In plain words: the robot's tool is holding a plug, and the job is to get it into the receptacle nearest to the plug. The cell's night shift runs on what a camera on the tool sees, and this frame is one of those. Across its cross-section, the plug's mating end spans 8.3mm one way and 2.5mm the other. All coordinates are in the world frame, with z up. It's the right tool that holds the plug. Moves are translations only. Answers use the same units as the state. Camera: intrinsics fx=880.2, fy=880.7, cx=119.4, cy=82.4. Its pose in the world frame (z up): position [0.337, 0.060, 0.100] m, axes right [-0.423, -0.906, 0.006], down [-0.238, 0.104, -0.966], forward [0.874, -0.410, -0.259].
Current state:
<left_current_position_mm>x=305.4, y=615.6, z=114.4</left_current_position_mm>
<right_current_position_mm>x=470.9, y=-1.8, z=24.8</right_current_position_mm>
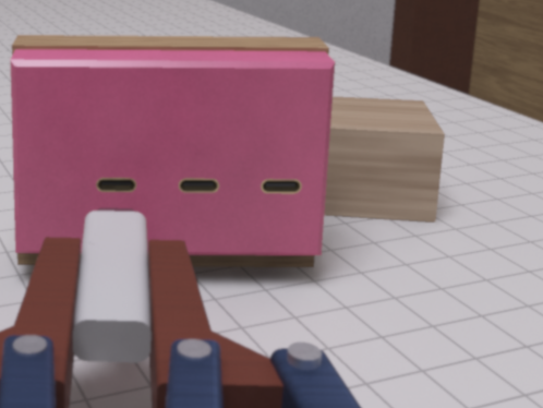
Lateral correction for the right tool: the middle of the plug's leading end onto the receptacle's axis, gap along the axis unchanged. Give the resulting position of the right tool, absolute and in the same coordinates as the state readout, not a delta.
x=470.9, y=-1.8, z=24.8
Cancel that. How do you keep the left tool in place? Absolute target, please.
x=305.4, y=615.6, z=114.4
